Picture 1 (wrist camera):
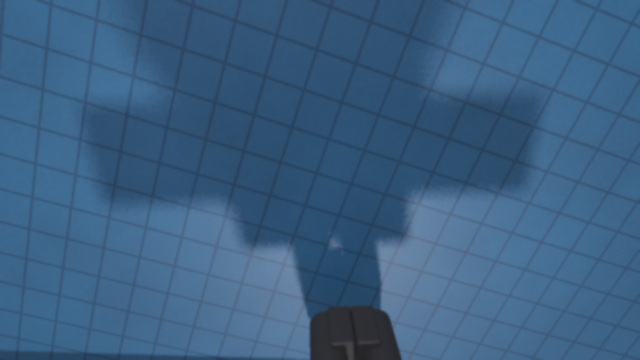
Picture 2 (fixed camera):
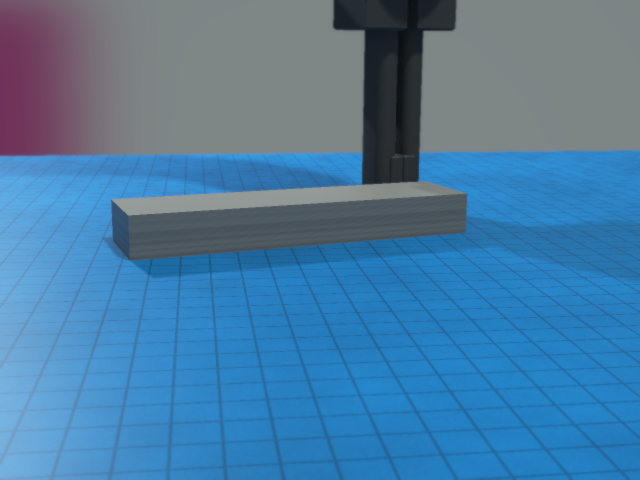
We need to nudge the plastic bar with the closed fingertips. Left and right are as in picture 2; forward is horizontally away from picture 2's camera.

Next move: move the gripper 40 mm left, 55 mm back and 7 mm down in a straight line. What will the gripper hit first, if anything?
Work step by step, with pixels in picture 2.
Path of the gripper's tip: (390, 184) to (299, 222)
Height above the table: 11 mm to 4 mm
After 30 mm, a finger hits the plastic bar at (355, 185).
Answer: The plastic bar
